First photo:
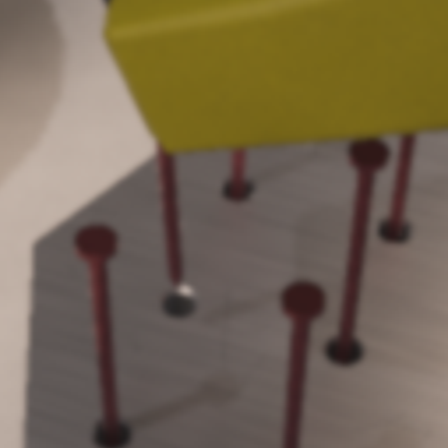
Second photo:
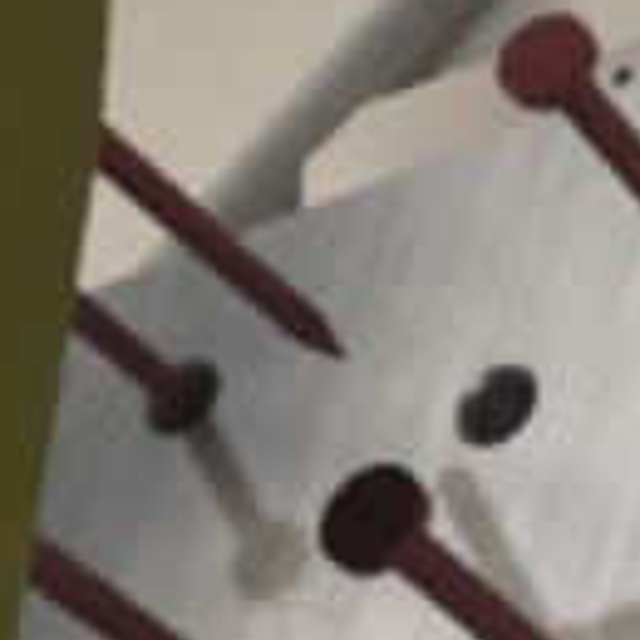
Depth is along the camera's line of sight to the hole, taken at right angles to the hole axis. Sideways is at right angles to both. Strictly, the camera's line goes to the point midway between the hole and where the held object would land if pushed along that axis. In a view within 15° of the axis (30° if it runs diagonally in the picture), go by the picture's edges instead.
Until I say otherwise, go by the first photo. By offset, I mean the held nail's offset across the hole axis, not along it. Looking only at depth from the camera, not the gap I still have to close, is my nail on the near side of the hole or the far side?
It's on the near side.
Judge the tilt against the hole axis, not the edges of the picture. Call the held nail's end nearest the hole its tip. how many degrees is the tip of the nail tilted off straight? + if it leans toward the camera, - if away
-3°
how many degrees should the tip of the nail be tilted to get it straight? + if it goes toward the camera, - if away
+3°
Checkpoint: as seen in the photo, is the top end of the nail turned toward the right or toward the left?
left
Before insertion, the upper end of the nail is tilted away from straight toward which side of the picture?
Left
